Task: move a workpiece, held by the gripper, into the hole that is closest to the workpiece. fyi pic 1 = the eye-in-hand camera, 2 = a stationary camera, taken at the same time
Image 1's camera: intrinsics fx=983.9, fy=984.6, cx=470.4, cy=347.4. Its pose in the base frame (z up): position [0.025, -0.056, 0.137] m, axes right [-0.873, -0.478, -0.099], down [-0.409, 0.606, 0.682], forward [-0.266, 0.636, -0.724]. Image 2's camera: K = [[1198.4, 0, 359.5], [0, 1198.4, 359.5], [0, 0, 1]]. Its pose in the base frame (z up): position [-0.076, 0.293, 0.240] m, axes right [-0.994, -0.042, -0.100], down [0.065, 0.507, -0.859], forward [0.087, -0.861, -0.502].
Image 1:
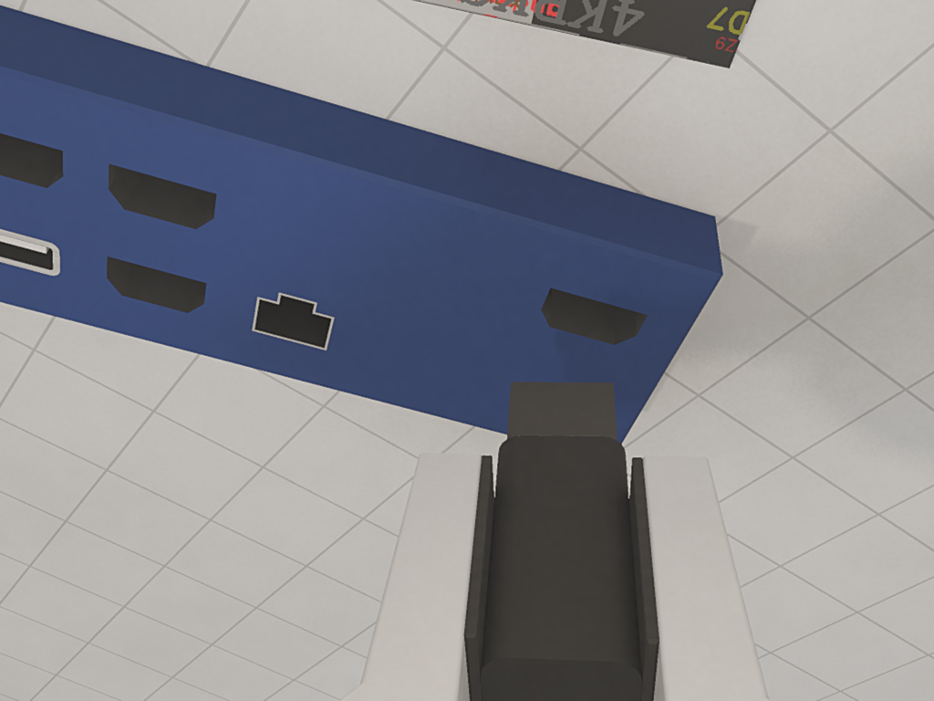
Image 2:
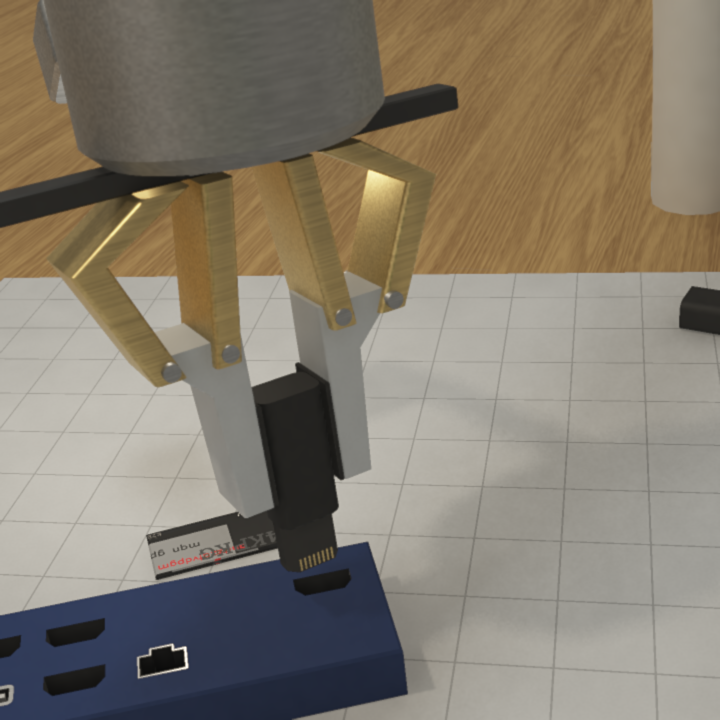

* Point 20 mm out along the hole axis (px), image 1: [589, 408]
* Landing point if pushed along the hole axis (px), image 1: [564, 340]
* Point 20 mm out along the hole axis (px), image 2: [314, 527]
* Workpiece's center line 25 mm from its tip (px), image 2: [298, 480]
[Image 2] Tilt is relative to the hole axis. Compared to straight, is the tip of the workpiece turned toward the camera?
Yes
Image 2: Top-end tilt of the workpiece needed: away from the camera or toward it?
The top end needs tilting 6.8° toward the camera.
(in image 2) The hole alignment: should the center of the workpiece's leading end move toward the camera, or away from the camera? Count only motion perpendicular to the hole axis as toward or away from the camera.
Away
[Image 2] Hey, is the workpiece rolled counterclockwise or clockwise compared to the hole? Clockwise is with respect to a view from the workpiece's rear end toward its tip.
Counterclockwise
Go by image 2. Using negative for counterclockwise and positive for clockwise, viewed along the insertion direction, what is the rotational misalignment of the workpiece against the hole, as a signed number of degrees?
-19.0°
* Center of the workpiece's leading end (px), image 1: [561, 399]
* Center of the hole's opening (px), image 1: [590, 319]
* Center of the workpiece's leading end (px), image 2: [311, 560]
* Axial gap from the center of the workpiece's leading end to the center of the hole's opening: 13.6 mm
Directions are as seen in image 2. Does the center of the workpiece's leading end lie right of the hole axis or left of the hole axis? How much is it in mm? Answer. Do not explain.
2.1 mm left
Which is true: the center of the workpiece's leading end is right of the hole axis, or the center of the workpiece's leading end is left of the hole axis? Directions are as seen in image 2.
Left
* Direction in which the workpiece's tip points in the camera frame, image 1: [0.08, -0.59, 0.80]
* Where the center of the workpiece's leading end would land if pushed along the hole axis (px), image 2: [317, 597]
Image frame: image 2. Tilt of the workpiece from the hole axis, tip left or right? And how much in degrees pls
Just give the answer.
1.0° right
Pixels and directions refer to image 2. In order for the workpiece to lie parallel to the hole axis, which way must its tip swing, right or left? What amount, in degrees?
1.0° left
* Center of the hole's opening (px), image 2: [323, 582]
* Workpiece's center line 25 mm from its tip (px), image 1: [561, 516]
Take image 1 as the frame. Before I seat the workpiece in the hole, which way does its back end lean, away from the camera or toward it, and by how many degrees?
Toward the camera, by 6.7 degrees.
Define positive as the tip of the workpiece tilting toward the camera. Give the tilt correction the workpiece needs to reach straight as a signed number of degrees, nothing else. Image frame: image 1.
6.7
